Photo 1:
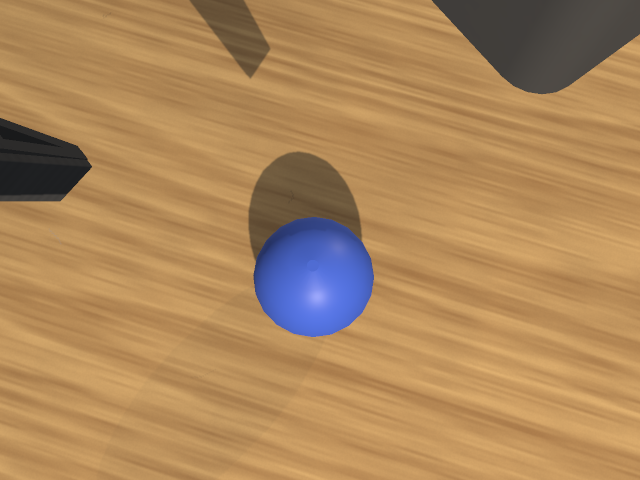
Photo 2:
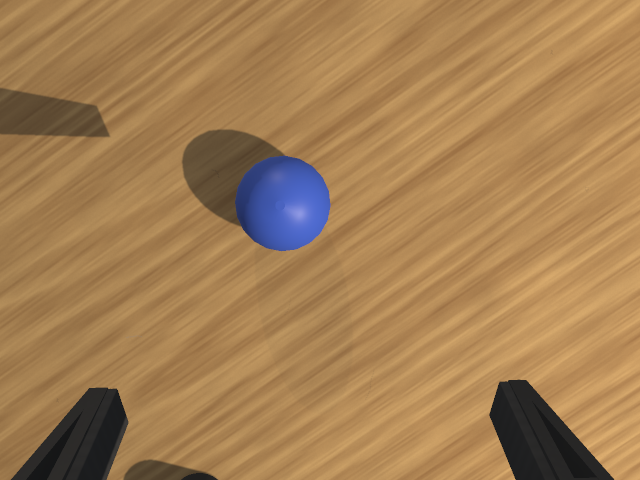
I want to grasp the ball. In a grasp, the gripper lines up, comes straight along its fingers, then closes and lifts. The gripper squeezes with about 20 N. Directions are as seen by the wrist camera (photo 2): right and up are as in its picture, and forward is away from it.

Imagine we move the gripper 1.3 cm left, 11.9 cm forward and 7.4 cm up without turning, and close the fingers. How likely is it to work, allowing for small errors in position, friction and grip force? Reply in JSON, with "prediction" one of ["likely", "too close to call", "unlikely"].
{"prediction": "too close to call"}

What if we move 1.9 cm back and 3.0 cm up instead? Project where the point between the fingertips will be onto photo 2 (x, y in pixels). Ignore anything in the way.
(308, 283)
